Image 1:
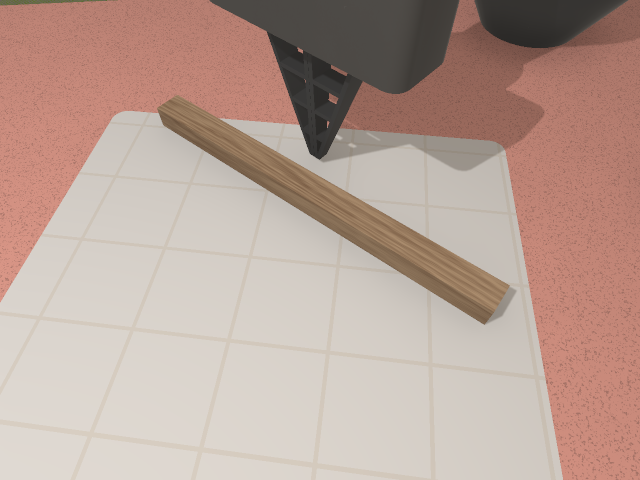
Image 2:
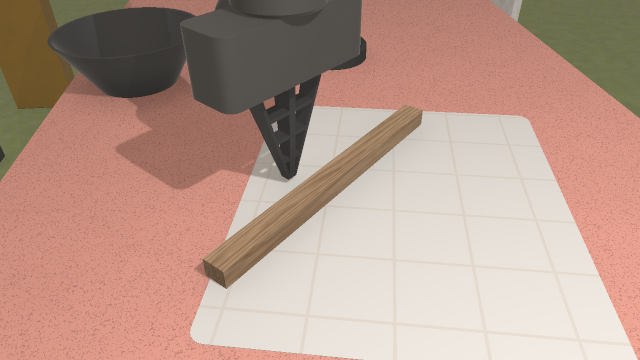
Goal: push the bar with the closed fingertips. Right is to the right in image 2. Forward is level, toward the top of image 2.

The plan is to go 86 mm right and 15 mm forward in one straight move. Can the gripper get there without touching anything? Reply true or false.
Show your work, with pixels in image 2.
Path of the gripper's tip: (289, 175) to (386, 164)
Height above the table: 5 mm to 5 mm
After 31 mm, a finger hits the bar at (334, 158).
Answer: false
